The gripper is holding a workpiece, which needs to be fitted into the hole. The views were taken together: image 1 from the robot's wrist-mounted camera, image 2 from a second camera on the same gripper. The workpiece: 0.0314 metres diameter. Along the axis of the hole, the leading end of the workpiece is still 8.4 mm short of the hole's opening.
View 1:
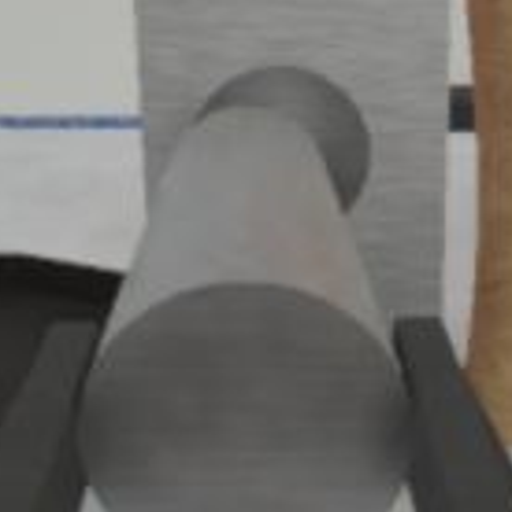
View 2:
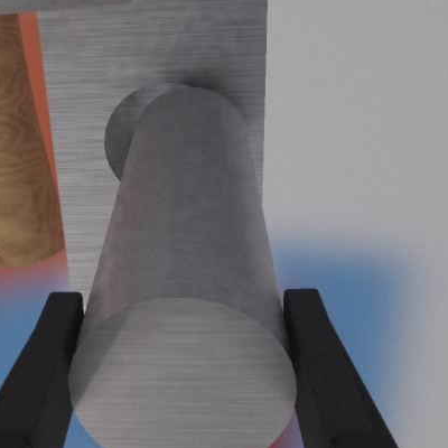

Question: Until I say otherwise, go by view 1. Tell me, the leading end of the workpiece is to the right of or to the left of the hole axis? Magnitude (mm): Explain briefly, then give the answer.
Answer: Leading end at x=245, y=185, hole at x=278, y=156
Gap along the axis ≈ 8.4 mm
Pushed straight in, it lands at x=245, y=175
Its miss has a component of 33.0 px left
Scale that way ≈ 4.94 px/mm
Offset = 33.0 / 4.94 = 6.7 mm
Answer: 6.7 mm left
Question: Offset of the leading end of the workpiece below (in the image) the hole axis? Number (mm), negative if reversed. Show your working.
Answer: Leading end at x=245, y=185, hole at x=278, y=156
Gap along the axis ≈ 8.4 mm
Pushed straight in, it lands at x=245, y=175
Its miss has a component of 19.1 px toward the bottom of the picture
Scale that way ≈ 4.78 px/mm
Offset = 19.1 / 4.78 = 4.0 mm
Answer: 4.0
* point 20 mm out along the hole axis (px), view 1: x=282, y=179
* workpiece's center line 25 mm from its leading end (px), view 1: x=245, y=220
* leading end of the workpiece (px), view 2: x=190, y=142
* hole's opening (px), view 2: x=167, y=145
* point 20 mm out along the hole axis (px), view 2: x=164, y=172
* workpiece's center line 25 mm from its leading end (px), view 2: x=189, y=179
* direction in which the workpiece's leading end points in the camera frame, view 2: [0.06, -0.43, 0.90]
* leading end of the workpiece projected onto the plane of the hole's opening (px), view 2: x=190, y=132
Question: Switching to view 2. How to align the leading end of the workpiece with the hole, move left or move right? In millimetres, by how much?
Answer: 6.4 mm left
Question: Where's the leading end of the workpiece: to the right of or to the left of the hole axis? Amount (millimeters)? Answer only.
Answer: 6.4 mm right
